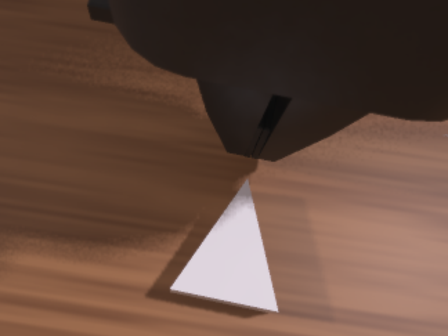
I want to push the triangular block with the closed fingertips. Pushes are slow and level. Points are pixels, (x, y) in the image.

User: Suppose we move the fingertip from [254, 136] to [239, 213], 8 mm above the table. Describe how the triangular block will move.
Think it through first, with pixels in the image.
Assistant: In the image, it goes mostly down.
The center of mass is at [229, 261].
The push's line passes through the center of mass.
Pushing down, through the center of mass, slides it with almost no turn.
Answer: It slides along with almost no turn.
